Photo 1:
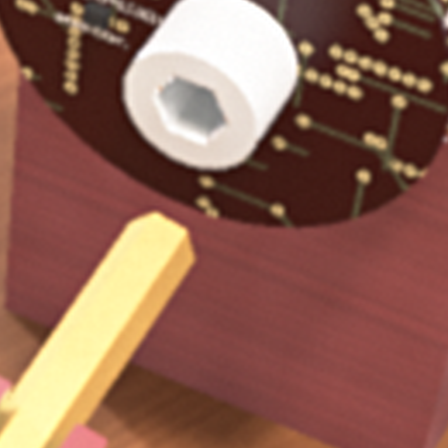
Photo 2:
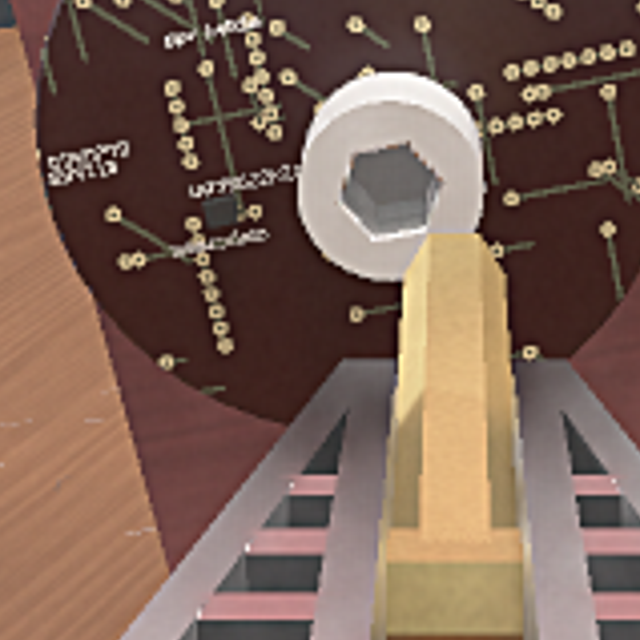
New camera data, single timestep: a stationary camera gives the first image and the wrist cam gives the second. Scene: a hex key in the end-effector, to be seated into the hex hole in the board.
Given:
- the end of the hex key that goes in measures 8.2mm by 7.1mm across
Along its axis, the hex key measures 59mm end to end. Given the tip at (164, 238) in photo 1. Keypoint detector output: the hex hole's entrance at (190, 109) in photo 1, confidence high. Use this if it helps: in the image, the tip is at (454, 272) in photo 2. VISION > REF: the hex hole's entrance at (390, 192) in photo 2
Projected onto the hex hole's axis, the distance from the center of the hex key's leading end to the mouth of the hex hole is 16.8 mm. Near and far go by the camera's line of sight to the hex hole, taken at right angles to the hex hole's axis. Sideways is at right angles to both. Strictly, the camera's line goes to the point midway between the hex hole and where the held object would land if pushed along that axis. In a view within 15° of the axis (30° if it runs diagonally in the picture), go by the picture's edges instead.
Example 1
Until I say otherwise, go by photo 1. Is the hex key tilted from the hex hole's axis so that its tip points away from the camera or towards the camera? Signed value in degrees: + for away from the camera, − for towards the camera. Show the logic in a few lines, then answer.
If it were straight, the hex key would be seen about 50° from end-on
It's seen about 52° from end-on
Its rear end leans 52 - 50 = 2° away from the camera, so its tip points towards the camera
=> -2

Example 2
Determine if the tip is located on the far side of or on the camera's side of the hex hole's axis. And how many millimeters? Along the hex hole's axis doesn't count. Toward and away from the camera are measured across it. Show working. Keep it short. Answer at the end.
Photo 1: tip at (164, 238), hex hole at (190, 109)
Photo 2: tip at (454, 272), hex hole at (390, 192)
Let g be the gap along the axis, d the offset away from photo 1's camera, and s the offset to the right in photo 1
s ≈ 5.9 mm
In photo 1 it looks 13.1 mm out along the axis: 0.74 g + 0.68 d - 0.01 s = 13.1
In photo 2 it looks 6.1 mm out along the axis: 0.29 g + 0.96 d + 0.03 s = 6.1
Solving: g = 16.8 mm, d = 1.1 mm
=> Far side, 1.1 mm

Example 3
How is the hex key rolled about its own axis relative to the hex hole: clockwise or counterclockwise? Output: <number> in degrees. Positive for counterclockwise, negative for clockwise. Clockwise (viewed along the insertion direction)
-12
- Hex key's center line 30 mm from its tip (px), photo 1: (38, 423)
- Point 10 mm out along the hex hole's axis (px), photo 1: (151, 164)
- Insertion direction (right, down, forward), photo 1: [0.48, -0.70, 0.53]
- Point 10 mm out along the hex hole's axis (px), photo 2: (387, 225)
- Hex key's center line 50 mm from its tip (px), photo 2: (454, 560)
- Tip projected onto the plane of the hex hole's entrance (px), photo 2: (454, 212)
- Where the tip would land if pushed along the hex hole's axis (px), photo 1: (228, 144)
